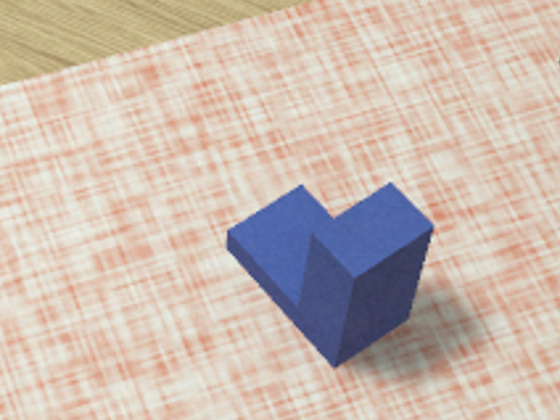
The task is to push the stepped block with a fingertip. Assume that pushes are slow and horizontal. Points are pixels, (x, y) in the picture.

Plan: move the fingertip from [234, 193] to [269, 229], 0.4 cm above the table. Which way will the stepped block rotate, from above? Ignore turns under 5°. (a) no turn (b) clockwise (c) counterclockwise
a
